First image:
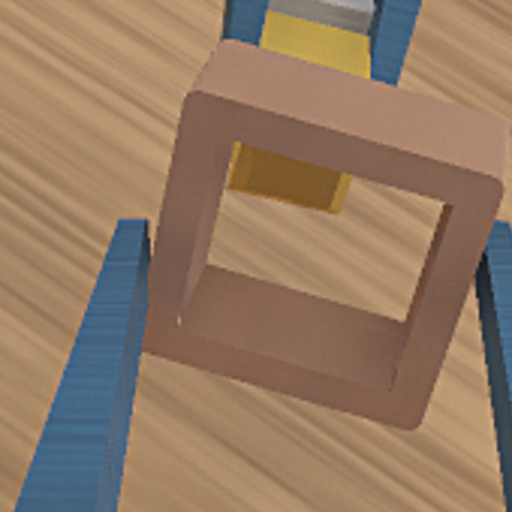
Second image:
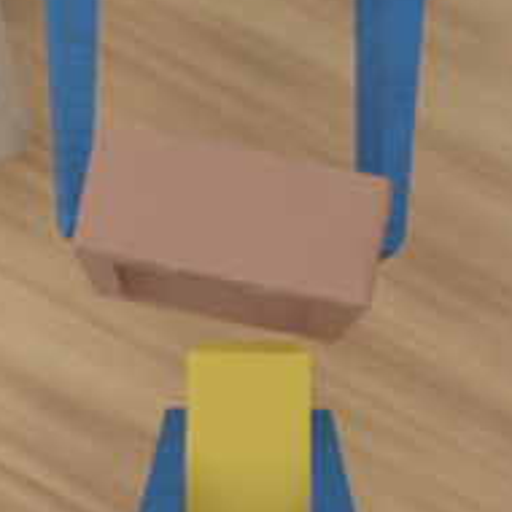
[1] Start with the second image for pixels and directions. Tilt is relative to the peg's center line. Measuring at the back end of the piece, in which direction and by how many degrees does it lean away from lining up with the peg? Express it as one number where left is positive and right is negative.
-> -10.8°
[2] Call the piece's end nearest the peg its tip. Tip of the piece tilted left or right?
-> Left
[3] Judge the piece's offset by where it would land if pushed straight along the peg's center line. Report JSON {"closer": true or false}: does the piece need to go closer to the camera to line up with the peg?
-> {"closer": true}
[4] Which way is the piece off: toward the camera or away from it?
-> Away from the camera, 0.8 mm.
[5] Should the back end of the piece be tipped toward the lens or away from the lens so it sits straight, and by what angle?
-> Away from the lens, 4.6°
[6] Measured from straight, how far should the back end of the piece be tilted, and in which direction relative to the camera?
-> 4.6°, away from the camera
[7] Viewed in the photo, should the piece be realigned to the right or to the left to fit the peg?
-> Right
